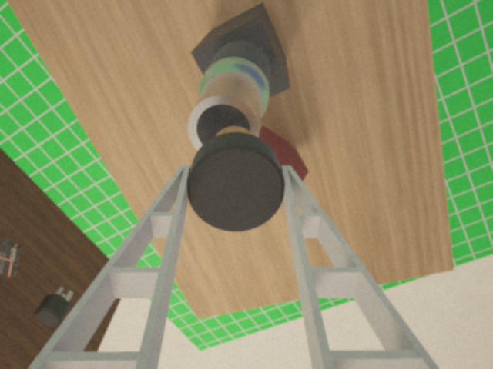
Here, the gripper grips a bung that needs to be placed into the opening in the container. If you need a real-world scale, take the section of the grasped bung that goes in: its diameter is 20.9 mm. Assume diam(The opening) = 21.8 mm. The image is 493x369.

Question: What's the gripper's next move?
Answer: Tilt the bung's back end 4.5 deg to the left and 5.7 deg further from the camera, pivoting on its tip. Shift the bung 6.1 mm to the left and 2.2 mm nearer to the camera. Then slide it straight in.
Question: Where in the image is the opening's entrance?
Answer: (223, 130)
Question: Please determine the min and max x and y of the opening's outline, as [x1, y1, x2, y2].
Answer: [196, 104, 250, 155]
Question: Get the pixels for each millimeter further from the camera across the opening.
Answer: 2.3
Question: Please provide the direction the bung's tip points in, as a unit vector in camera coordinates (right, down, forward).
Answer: [-0.03, -0.45, 0.89]
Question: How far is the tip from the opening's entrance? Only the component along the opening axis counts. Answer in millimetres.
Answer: 8.8 mm
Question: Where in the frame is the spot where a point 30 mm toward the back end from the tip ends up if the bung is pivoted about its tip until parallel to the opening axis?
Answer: (226, 188)
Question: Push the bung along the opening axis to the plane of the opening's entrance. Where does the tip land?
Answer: (236, 139)
